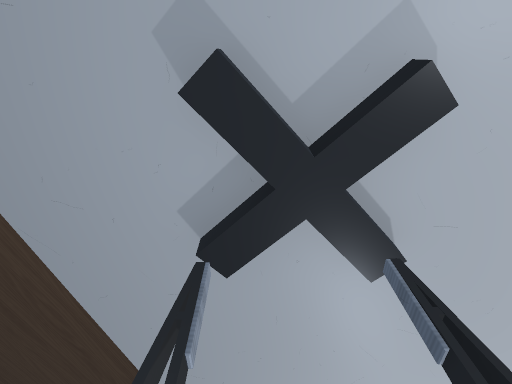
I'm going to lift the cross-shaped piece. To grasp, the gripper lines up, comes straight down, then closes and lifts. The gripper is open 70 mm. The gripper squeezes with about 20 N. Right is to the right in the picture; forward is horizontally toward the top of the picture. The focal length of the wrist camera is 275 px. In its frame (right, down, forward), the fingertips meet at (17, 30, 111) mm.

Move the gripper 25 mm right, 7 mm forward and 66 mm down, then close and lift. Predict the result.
A finger hits the cross-shaped piece on the way in.
